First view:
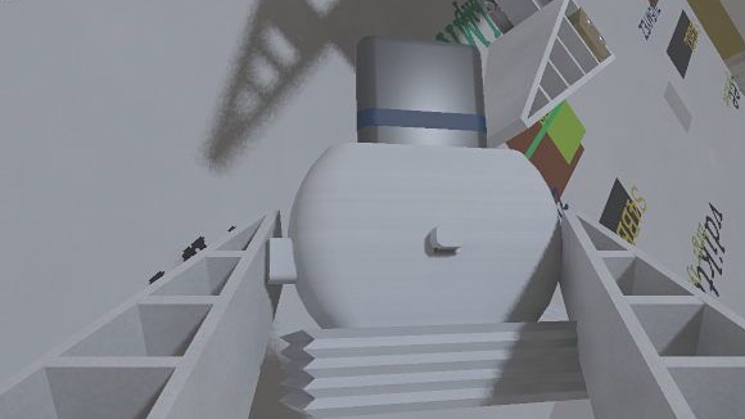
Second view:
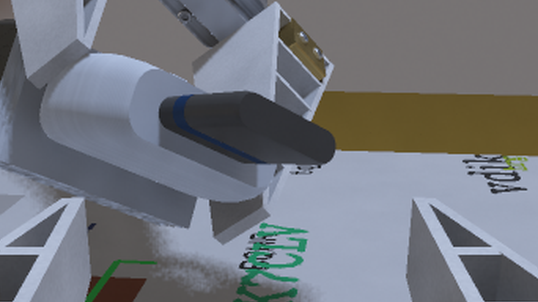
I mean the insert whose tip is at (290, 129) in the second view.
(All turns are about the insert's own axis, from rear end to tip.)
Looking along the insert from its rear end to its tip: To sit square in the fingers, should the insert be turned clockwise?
No
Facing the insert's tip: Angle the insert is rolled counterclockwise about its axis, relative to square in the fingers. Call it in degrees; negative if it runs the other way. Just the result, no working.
18
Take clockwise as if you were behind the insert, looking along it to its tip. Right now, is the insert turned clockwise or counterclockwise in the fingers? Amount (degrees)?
18° clockwise
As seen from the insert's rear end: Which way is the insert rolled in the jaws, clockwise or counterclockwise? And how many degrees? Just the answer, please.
18° clockwise
